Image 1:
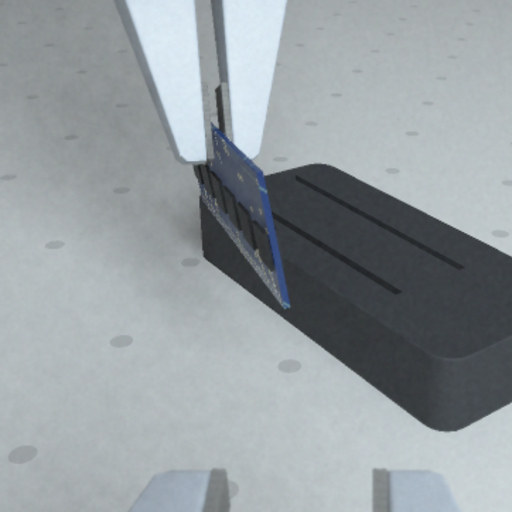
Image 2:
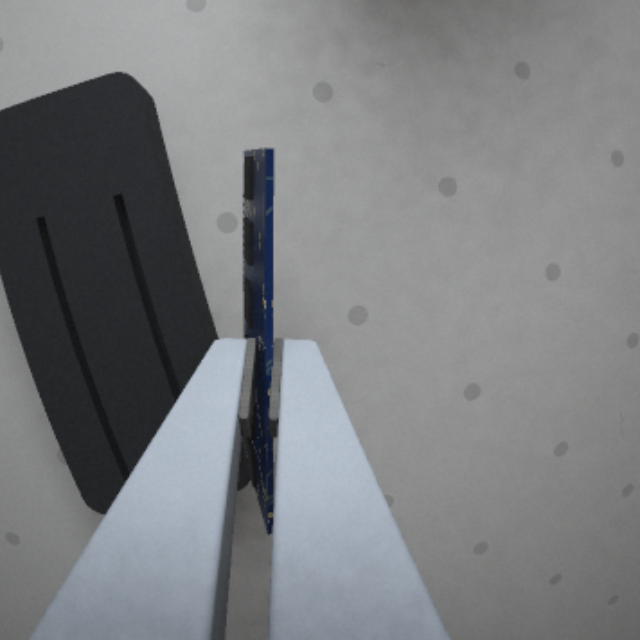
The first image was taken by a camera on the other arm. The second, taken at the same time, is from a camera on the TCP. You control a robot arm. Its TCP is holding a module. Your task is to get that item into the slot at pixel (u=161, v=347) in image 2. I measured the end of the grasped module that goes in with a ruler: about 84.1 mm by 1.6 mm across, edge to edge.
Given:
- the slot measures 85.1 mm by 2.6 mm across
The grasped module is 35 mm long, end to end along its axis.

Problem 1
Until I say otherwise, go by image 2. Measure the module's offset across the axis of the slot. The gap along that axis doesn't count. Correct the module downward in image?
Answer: Yes

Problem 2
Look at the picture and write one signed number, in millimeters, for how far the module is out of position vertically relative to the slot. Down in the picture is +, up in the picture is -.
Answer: -10 mm

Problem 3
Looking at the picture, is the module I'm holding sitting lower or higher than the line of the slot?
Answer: higher

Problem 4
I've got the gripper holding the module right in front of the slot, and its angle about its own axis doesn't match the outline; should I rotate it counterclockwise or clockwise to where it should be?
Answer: Rotate it 15° counterclockwise.

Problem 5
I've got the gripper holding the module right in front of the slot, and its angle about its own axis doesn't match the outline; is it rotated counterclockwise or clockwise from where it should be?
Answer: It's rotated 15° clockwise from where it should be.

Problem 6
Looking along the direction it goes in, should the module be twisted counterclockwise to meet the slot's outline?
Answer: Yes.

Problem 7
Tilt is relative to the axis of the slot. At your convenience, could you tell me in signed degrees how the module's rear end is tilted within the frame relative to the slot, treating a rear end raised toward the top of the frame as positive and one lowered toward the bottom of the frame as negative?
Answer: -5°

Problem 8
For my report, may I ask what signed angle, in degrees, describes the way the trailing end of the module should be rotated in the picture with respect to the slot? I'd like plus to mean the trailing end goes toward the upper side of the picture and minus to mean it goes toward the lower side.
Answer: +5°

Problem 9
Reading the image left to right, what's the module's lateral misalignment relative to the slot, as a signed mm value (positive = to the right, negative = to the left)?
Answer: +23 mm

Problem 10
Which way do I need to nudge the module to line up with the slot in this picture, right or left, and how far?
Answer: Left, 23 mm

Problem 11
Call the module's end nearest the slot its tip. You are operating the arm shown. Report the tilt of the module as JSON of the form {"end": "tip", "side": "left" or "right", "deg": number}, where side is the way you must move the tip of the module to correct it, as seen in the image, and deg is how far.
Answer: {"end": "tip", "side": "right", "deg": 8}
